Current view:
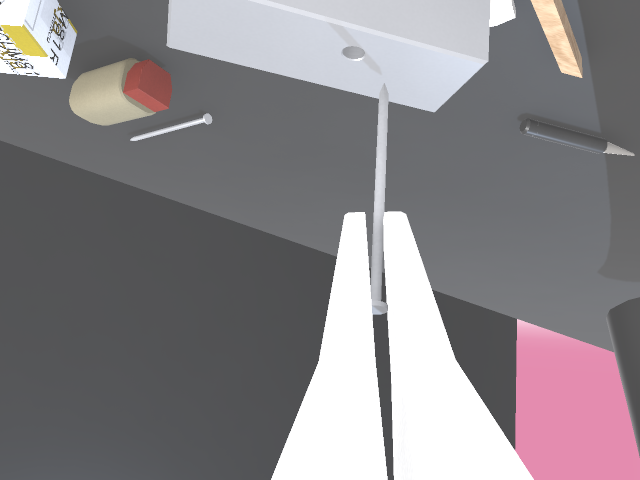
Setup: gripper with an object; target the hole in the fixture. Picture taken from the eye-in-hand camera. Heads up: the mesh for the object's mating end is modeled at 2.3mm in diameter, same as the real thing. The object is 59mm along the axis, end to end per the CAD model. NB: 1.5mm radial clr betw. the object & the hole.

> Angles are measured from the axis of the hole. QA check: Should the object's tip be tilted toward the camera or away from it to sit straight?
The tip should be tilted 12° toward the camera.

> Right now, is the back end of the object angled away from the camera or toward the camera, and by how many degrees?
Toward the camera, 12 degrees

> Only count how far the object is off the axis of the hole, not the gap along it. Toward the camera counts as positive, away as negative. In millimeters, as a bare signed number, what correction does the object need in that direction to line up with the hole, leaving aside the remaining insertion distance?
9

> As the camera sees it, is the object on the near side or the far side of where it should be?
the far side

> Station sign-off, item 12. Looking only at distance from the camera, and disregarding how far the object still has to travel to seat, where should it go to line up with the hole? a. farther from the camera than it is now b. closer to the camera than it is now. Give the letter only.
b

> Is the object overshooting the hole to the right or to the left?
right

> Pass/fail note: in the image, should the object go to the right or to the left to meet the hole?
To the left
